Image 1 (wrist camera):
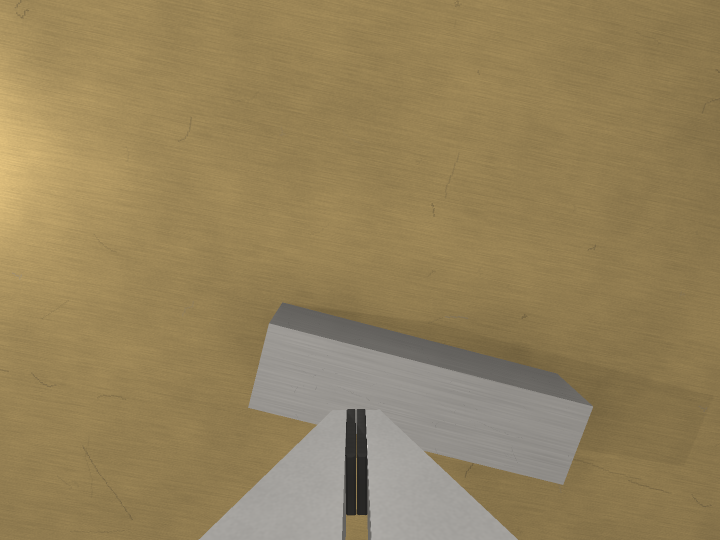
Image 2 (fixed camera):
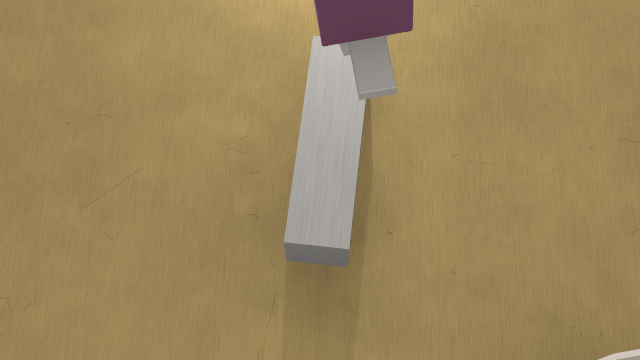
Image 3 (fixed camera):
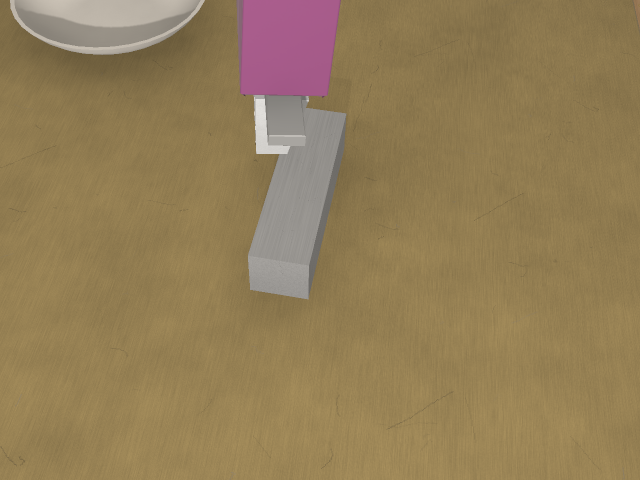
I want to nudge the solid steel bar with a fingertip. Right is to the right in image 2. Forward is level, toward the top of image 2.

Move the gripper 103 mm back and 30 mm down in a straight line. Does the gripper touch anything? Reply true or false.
false
